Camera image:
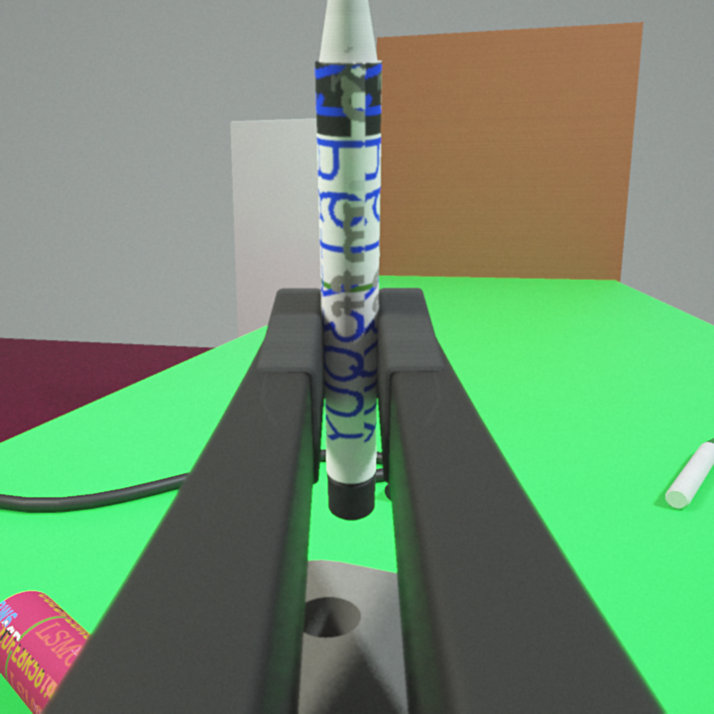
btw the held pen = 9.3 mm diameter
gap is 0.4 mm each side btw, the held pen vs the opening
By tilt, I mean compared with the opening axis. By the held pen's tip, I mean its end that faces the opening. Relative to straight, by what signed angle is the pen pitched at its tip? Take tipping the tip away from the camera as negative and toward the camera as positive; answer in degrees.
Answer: -15°
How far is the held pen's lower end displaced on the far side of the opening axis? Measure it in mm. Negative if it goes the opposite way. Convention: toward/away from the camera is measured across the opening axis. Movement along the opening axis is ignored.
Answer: 30.9
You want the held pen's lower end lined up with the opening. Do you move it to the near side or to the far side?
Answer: near side
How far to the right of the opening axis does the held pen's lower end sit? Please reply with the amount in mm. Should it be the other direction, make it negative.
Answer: 4.1
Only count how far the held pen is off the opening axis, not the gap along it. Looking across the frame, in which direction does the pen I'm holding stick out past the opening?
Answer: To the right.
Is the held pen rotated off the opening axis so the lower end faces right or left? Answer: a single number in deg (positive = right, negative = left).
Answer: 1
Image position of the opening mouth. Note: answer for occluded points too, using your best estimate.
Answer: (327, 616)
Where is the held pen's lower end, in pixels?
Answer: (351, 508)
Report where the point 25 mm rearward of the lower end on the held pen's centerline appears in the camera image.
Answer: (350, 399)
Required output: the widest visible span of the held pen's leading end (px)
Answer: 37
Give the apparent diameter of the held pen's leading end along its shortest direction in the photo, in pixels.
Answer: 25
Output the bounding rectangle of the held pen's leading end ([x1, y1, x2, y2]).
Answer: [333, 496, 370, 521]
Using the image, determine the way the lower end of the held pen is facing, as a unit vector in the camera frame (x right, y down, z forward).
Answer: [0.00, 0.89, 0.46]
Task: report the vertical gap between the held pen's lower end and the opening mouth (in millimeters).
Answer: 2.7
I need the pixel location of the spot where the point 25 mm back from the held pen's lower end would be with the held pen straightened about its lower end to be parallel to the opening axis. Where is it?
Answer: (351, 385)
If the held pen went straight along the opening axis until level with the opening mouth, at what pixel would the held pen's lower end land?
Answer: (351, 521)
